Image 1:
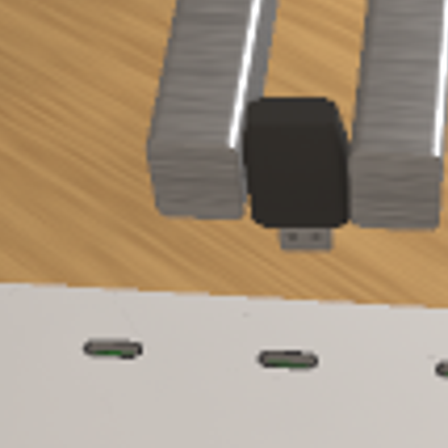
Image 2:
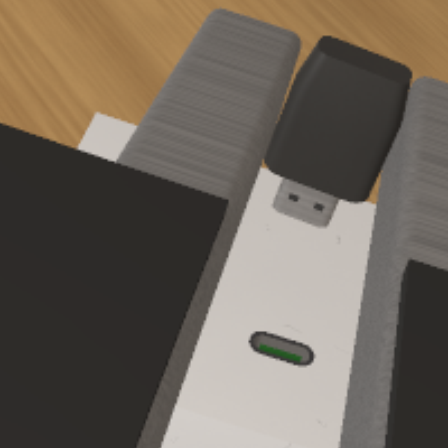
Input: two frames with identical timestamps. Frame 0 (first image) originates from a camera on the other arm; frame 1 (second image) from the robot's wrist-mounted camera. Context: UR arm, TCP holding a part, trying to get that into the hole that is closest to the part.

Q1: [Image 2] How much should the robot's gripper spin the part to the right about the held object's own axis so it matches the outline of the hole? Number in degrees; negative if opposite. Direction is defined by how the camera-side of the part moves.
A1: 0

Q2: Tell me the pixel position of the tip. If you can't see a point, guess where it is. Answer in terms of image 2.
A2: (299, 215)

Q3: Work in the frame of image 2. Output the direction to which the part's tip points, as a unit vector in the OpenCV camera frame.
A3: [-0.38, 0.80, 0.46]

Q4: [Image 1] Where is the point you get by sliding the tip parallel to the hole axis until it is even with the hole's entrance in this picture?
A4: (308, 373)

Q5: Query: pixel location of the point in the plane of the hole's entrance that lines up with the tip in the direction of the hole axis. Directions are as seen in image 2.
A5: (261, 326)

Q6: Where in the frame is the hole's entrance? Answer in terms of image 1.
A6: (287, 359)

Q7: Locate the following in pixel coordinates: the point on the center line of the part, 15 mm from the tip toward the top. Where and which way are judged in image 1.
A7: (298, 172)

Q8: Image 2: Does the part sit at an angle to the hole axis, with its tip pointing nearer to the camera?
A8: yes

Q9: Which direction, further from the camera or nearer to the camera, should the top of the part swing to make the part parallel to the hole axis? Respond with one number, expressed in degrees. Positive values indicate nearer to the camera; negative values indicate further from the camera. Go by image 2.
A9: +10

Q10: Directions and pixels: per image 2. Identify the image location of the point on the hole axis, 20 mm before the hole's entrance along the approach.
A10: (313, 263)

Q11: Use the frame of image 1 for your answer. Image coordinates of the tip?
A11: (306, 246)

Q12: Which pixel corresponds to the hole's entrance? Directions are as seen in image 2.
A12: (281, 348)

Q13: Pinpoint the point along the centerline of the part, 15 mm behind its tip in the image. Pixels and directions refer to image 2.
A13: (336, 129)

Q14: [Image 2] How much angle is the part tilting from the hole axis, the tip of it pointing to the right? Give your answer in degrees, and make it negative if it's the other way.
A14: -3

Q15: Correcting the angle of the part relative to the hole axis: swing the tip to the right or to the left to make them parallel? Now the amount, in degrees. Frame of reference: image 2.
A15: right, 3°

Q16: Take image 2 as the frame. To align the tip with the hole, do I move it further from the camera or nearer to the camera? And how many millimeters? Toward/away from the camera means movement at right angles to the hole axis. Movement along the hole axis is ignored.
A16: nearer, 3 mm

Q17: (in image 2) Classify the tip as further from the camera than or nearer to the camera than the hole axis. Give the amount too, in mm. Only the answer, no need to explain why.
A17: further, 3 mm
